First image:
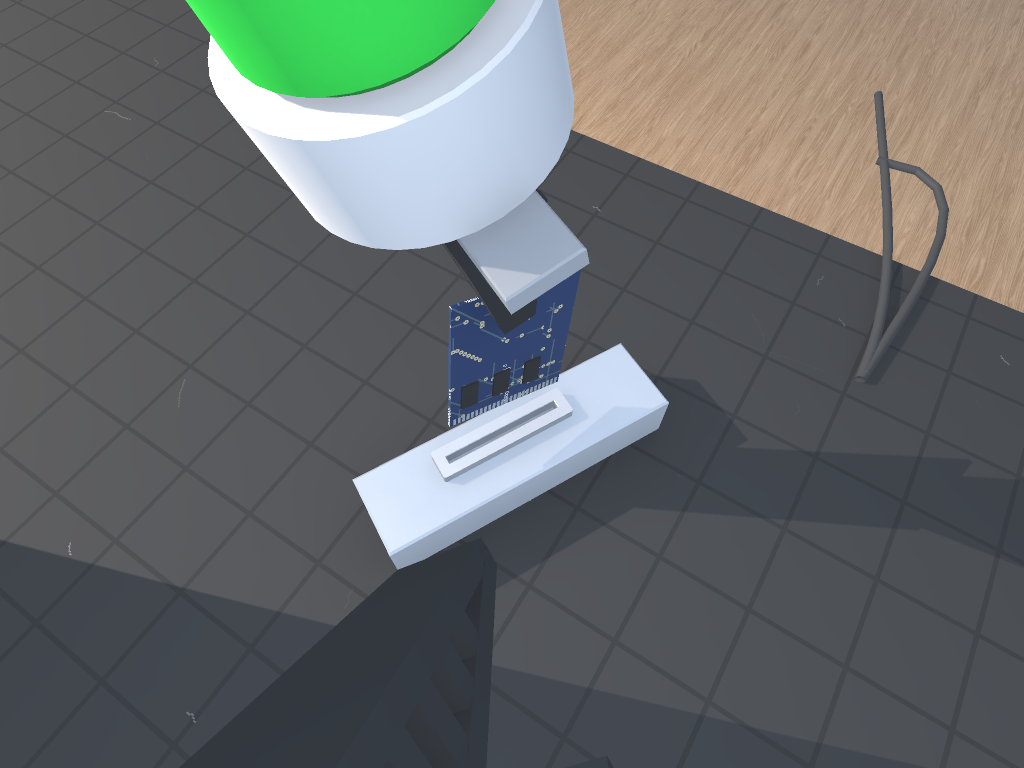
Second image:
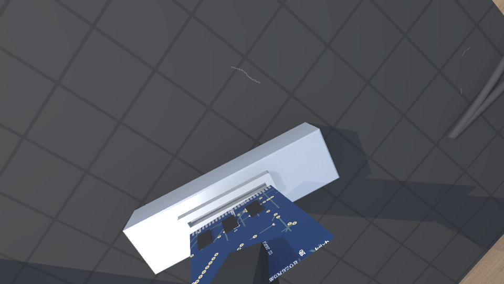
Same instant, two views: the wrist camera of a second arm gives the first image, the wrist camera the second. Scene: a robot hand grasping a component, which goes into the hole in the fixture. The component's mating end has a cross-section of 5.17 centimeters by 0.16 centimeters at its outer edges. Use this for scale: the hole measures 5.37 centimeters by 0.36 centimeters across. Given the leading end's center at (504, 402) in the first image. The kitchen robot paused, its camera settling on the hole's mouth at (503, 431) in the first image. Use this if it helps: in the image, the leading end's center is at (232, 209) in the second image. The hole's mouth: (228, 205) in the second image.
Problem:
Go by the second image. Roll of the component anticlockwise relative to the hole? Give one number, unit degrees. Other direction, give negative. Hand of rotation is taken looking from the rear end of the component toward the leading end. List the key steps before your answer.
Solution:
Across its leading end, its midline runs from (191, 234) to (270, 186)
Matched to the hole, that would run from (191, 234) to (270, 186)
So it's rolled about 0°
Answer: 0
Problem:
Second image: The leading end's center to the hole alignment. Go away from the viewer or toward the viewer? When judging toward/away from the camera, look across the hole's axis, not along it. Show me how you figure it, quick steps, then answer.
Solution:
The second image: leading end at (232, 209), hole at (228, 205)
The first image: leading end at (504, 402), hole at (503, 431)
Let g be the gap along the axis, d the offset away from the second image's camera, and s the offset to the right in the second image
s ≈ 1.9 mm
In the second image it looks 2.9 mm out along the axis: 0.47 g + 0.89 d - 0.01 s = 2.9
In the first image it looks 11.8 mm out along the axis: 0.45 g - 0.88 d + 0.13 s = 11.8
Solving: g = 15.8 mm, d = -5.1 mm
Answer: away
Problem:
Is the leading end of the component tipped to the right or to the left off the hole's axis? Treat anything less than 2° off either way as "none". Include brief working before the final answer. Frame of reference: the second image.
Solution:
Leading end at (232, 209)
30 mm back along its center line: (243, 233)
If it were straight, that would be at (237, 243)
The difference has a component of 7.5 px to the right
At about 2.26 px/mm, that's 7.5 / 2.26 = 3.3 mm
Its rear end leans asin(3.3 / 30) = 6° that way, so its leading end points to the left
Answer: left
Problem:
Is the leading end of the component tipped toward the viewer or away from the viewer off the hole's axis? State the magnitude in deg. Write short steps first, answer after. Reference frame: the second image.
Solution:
Leading end at (232, 209)
30 mm back along its center line: (243, 233)
If it were straight, that would be at (237, 243)
The difference has a component of 7.9 px toward the viewer
At about 1.97 px/mm, that's 7.9 / 1.97 = 4.0 mm
Its rear end leans asin(4.0 / 30) = 8° that way, so its leading end points away from the viewer
Answer: away, 8°
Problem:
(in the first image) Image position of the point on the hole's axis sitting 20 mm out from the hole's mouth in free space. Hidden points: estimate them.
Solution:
(502, 408)
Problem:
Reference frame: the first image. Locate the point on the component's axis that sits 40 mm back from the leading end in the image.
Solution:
(512, 335)
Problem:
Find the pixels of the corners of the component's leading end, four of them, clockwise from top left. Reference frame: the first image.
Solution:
(449, 423), (554, 379), (556, 382), (451, 426)
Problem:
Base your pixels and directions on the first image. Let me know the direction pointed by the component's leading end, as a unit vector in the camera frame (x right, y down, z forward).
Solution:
[-0.08, 0.63, 0.77]
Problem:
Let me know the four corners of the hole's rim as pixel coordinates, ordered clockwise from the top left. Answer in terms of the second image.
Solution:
(187, 223), (265, 182), (267, 187), (190, 227)
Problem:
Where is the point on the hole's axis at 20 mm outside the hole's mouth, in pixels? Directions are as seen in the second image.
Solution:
(230, 222)
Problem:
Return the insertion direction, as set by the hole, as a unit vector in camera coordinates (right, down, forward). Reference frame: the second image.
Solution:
[-0.15, -0.24, 0.96]
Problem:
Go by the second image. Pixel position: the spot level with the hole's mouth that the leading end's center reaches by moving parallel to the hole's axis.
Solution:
(230, 197)
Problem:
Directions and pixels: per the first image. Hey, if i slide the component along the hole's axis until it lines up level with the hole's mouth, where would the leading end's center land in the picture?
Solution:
(505, 420)
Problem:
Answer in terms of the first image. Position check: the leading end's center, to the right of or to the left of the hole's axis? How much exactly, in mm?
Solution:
right, 1.2 mm
